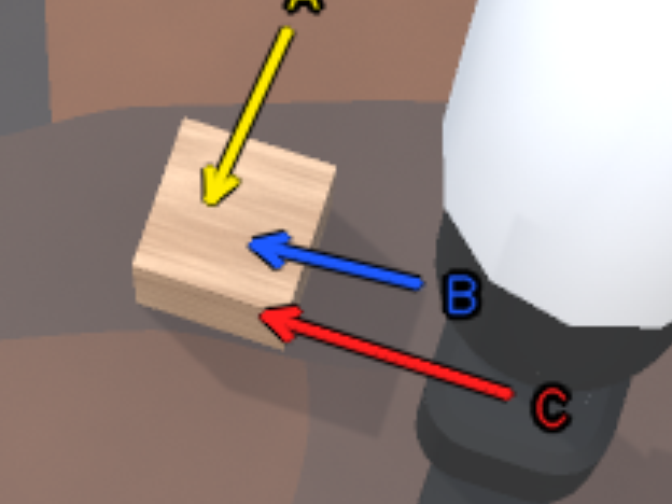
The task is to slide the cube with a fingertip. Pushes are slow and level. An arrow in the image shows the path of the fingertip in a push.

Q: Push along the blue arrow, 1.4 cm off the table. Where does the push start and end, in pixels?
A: From [417, 283] to [256, 244]

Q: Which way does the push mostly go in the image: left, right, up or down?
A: left

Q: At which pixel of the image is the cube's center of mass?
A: [234, 235]

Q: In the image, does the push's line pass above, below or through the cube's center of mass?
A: Through it

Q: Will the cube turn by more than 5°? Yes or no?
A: No
